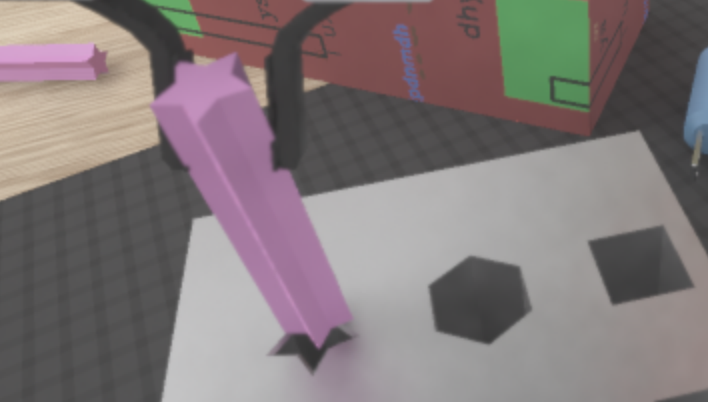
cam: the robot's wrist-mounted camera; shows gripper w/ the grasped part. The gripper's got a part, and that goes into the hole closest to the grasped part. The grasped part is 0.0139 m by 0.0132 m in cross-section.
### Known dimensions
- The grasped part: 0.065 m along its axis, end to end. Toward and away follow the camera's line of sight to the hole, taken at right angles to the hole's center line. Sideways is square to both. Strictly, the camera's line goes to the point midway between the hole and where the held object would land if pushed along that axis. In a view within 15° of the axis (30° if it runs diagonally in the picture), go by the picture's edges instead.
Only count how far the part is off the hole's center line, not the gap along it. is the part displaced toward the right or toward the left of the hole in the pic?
toward the right
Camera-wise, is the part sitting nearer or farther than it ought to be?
farther
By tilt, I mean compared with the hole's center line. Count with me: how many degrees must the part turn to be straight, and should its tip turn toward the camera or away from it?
7 degrees, toward the camera.
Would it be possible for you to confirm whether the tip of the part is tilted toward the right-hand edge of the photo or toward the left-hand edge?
It is tilted toward the right-hand edge.
